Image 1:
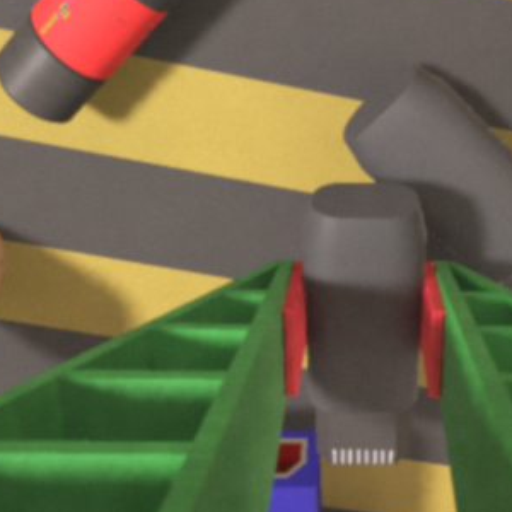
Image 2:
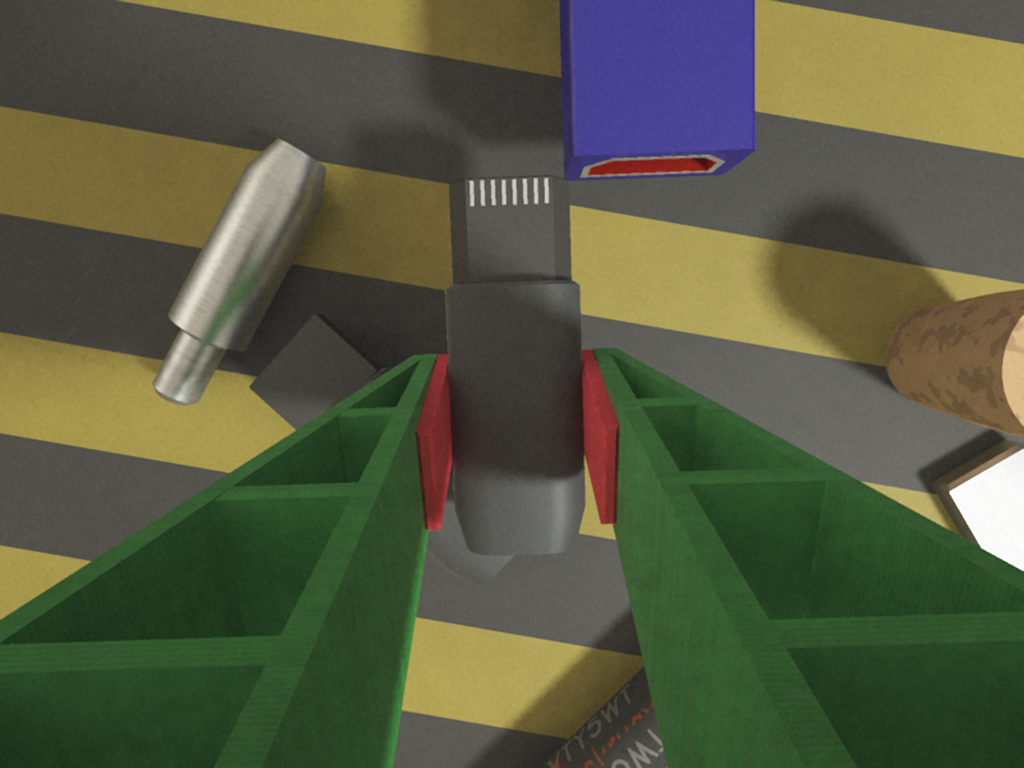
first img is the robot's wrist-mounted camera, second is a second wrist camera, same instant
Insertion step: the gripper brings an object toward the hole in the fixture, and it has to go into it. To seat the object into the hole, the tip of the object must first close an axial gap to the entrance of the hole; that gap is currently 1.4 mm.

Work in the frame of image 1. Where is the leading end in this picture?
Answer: (362, 450)

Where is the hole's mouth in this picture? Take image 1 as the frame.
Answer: (253, 458)

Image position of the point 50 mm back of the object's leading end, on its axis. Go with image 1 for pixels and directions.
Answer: (364, 227)

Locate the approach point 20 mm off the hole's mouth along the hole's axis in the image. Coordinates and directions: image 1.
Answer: (246, 379)

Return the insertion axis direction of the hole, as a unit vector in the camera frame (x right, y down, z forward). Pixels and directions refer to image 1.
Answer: [0.00, 0.78, 0.62]

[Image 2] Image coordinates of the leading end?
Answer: (508, 182)

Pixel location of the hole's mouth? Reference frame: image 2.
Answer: (652, 166)

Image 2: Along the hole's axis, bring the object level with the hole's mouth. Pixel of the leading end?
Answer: (508, 173)

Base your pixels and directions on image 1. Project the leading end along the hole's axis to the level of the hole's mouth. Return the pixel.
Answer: (362, 455)

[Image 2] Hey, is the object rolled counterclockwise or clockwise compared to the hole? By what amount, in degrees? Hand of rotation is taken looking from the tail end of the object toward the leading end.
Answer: Clockwise, 1°
